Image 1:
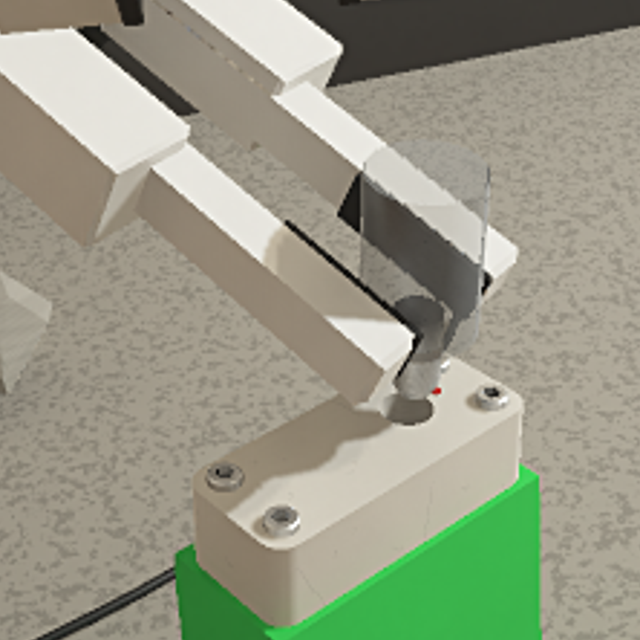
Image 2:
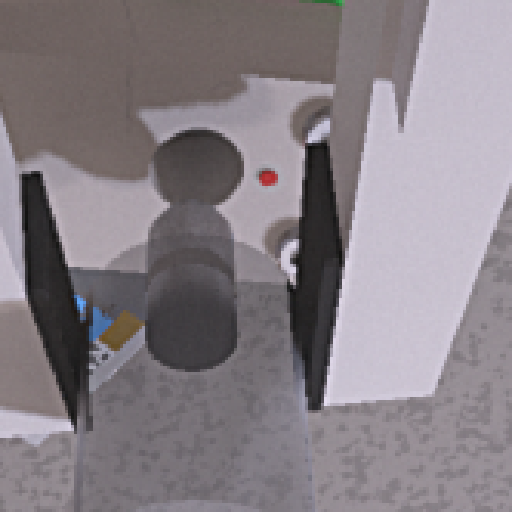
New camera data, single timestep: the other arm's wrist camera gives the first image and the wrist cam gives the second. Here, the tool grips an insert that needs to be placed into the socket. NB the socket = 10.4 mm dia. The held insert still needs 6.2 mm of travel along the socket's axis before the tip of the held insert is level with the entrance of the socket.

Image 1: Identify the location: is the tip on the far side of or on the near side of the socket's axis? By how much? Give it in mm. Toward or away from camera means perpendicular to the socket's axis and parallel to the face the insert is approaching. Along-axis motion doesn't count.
2.2 mm to the near side

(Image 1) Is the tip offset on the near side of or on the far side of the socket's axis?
near side

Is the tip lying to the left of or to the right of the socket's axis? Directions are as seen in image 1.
right

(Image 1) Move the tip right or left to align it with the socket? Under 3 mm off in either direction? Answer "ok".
ok

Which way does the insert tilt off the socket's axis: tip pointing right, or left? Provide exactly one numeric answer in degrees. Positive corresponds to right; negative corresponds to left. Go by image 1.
-1

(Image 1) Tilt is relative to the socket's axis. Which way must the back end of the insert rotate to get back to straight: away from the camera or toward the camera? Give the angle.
Away from the camera, 4°
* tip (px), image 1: (414, 388)
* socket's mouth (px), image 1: (406, 408)
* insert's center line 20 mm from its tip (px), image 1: (419, 300)
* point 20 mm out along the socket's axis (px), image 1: (408, 318)
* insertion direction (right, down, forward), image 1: [0.04, 0.90, 0.43]
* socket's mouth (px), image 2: (196, 170)
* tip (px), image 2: (190, 223)
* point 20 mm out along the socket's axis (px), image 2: (207, 287)
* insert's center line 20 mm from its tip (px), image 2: (191, 355)
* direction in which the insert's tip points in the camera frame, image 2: [0.01, -0.79, 0.61]
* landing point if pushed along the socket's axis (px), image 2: (187, 189)
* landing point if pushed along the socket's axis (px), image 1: (413, 415)
